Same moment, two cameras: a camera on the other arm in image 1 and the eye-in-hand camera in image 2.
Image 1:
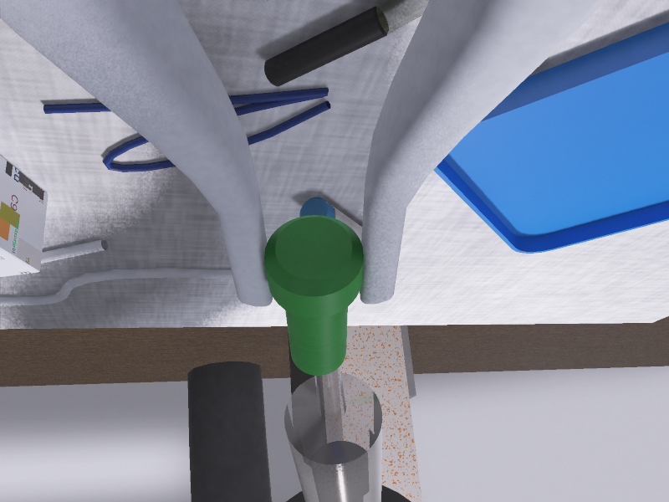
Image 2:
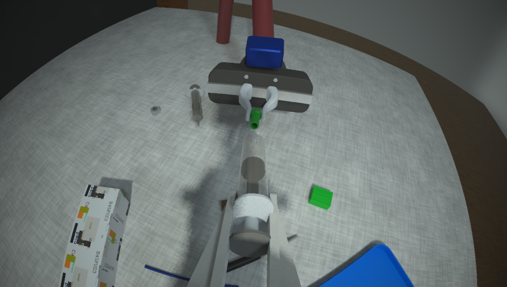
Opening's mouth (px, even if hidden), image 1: (318, 349)
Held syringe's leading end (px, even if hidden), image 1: (326, 360)
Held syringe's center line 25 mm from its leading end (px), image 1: (335, 430)
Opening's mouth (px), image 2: (254, 125)
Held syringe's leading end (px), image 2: (254, 132)
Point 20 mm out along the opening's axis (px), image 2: (252, 138)
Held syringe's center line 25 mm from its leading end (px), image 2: (253, 148)
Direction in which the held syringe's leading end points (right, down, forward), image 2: [0.02, -0.50, 0.87]
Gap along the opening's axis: 7.7 mm
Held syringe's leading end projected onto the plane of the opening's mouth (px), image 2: (255, 127)
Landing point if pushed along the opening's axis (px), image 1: (325, 336)
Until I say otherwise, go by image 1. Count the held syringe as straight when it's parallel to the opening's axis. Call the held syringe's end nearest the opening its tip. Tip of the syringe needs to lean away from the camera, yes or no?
No
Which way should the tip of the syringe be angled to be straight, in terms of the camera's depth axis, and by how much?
Toward the camera, 4°
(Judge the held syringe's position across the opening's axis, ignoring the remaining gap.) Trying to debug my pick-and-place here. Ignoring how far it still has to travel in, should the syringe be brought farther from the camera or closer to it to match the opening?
Closer
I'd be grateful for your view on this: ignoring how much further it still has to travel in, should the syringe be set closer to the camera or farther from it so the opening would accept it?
closer
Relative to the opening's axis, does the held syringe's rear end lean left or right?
Right
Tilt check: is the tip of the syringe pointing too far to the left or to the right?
left
